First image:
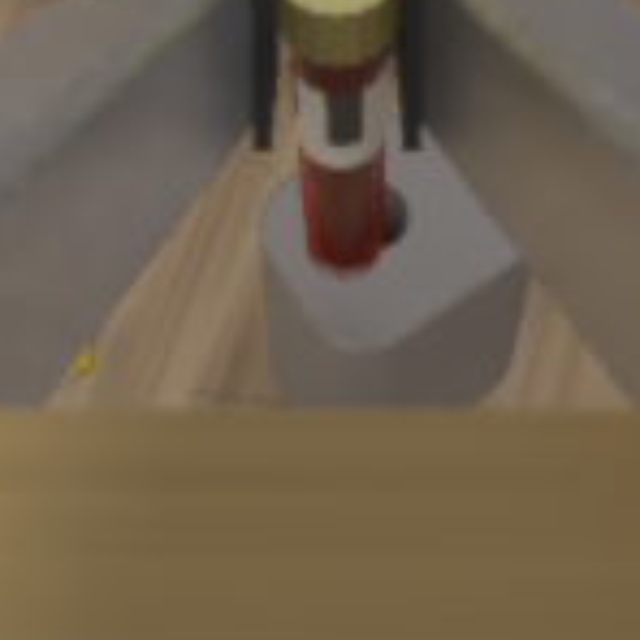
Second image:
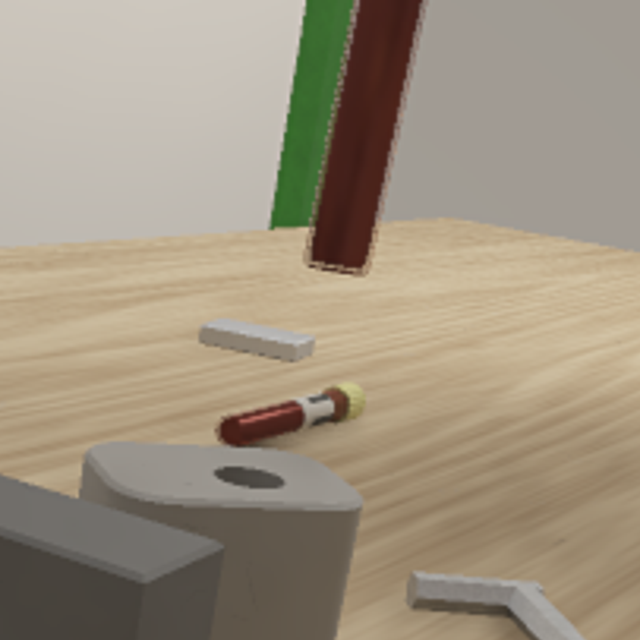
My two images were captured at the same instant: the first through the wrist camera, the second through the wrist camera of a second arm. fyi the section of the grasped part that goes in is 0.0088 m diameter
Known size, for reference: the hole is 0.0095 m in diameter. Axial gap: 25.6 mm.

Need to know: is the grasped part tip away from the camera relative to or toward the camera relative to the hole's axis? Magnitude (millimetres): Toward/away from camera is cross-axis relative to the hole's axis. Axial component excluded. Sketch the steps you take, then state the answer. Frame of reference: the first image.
The first image: tip at (344, 242), hole at (372, 215)
The second image: tip at (335, 270), hole at (249, 477)
Let g be the gap along the axis, d the offset away from the first image's camera, and s the offset to the right in the first image
s ≈ -3.3 mm
In the first image it looks -3.1 mm out along the axis: 0.4 g + 0.92 d + 0.02 s = -3.1
In the second image it looks 28.2 mm out along the axis: 0.96 g - 0.26 d + 0.06 s = 28.2
Solving: g = 25.7 mm, d = -14.5 mm
Final answer: toward, 14.5 mm
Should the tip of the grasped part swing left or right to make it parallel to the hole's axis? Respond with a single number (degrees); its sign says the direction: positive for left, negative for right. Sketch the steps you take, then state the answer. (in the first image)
Tip at (344, 242)
50 mm back along its center line: (339, 54)
If it were straight, that would be at (346, 22)
The difference has a component of 5.7 px left
At about 11.06 px/mm, that's 5.7 / 11.06 = 0.5 mm
Its top leans asin(0.5 / 50) = 1° that way, so its tip points right
Final answer: +1
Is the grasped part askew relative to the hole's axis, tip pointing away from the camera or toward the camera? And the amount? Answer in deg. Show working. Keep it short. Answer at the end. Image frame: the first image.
Tip at (344, 242)
50 mm back along its center line: (339, 54)
If it were straight, that would be at (346, 22)
The difference has a component of 31.8 px toward the camera
At about 9.81 px/mm, that's 31.8 / 9.81 = 3.2 mm
Its top leans asin(3.2 / 50) = 4° that way, so its tip points away from the camera
Final answer: away, 4°
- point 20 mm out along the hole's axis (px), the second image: (275, 323)
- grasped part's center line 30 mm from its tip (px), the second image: (385, 24)
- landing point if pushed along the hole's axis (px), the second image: (301, 459)
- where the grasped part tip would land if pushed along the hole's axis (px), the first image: (343, 324)
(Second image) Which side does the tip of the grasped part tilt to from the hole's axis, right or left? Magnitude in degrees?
left, 1°
